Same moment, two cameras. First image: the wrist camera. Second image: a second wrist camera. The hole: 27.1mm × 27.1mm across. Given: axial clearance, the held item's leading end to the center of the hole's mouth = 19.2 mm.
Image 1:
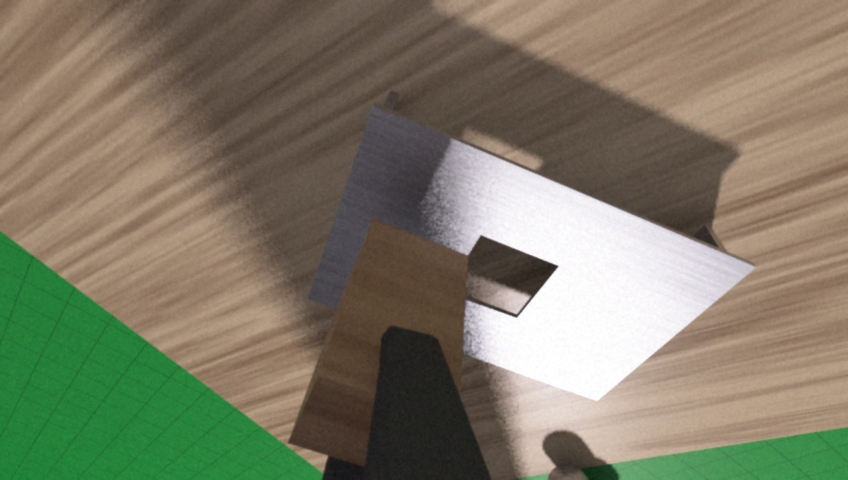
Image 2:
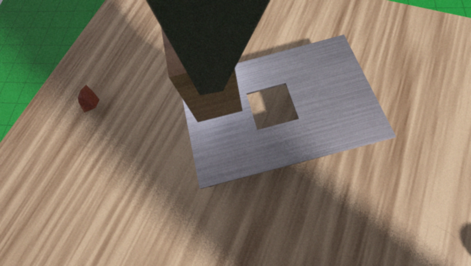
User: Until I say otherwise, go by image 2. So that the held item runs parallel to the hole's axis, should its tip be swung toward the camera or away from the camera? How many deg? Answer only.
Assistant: 0 deg
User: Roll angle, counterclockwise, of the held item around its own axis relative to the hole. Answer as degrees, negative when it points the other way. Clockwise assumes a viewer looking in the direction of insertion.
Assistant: -1
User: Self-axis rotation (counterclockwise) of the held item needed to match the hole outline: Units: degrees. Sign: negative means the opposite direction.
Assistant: 1
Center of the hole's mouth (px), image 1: (500, 279)
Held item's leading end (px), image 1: (403, 271)
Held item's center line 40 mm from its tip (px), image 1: (374, 401)
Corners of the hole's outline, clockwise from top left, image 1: (480, 234), (559, 265), (517, 318), (445, 292)
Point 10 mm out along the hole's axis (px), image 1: (500, 301)
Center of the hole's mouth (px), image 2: (271, 105)
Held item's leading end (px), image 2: (215, 96)
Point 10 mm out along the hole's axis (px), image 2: (272, 98)
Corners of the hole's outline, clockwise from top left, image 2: (246, 93), (285, 82), (299, 118), (257, 130)
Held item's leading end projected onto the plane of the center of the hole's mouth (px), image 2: (220, 110)
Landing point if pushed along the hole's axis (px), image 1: (412, 229)
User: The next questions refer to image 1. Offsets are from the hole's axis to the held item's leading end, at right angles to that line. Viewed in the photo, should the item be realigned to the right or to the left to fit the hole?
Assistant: Right
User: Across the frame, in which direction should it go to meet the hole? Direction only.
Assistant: right
